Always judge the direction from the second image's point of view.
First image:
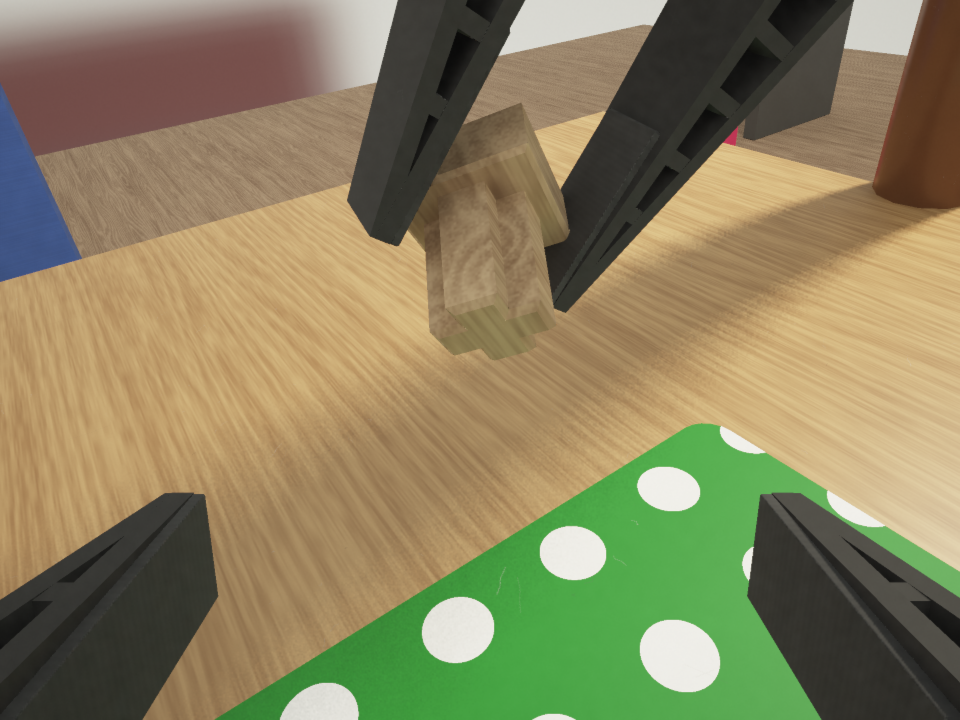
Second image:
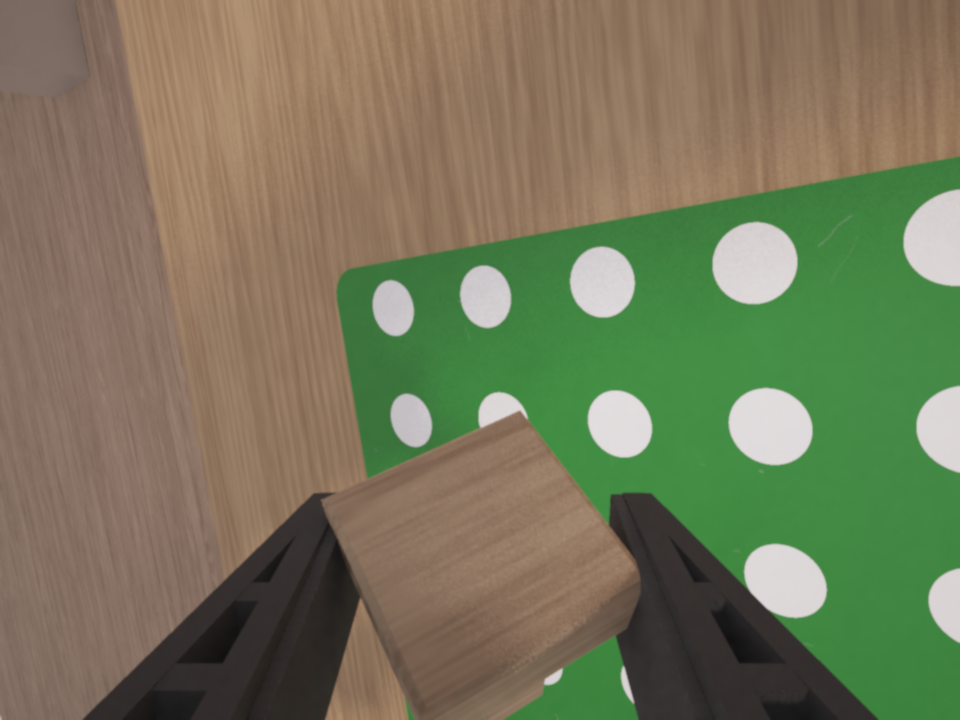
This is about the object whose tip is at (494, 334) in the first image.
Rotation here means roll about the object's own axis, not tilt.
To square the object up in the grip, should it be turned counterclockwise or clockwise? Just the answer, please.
Clockwise
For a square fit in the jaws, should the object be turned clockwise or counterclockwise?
Clockwise
